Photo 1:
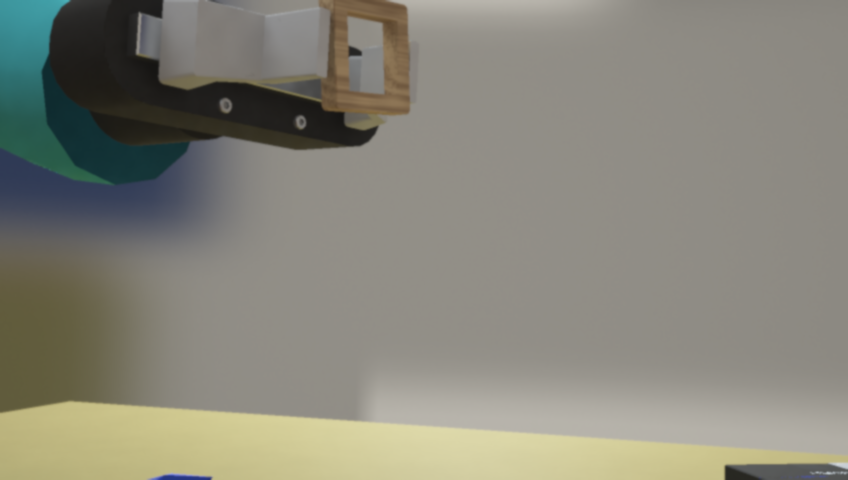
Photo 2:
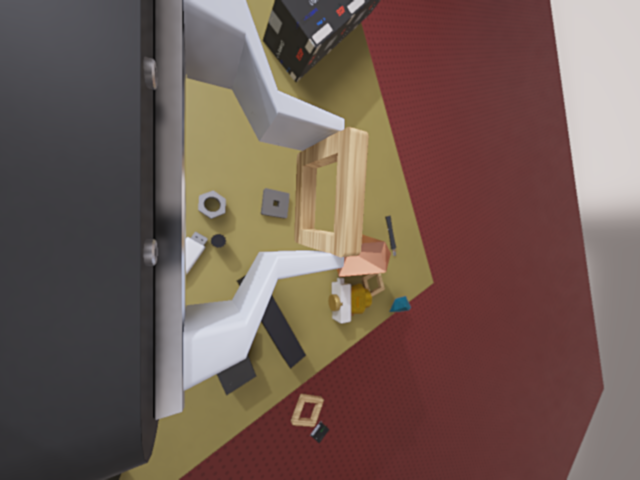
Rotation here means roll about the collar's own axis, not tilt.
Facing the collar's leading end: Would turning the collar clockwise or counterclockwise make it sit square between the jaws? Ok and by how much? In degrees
7° clockwise

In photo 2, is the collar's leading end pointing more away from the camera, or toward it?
away

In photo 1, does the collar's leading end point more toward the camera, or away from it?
toward
